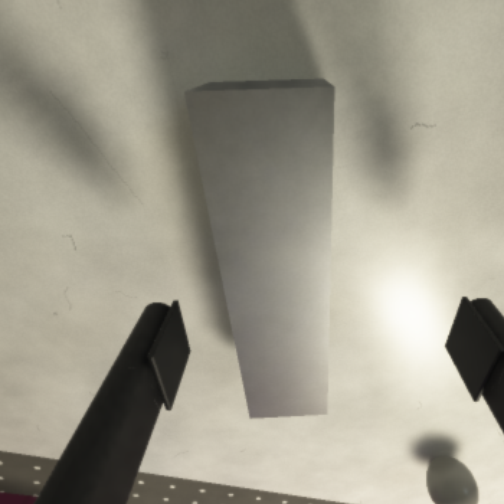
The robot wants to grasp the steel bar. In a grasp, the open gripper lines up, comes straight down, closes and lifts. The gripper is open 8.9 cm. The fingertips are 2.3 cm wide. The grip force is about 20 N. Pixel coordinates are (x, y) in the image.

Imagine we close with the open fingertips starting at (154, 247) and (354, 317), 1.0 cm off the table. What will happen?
It swings in the fingers, since they grip too far from its center of mass.
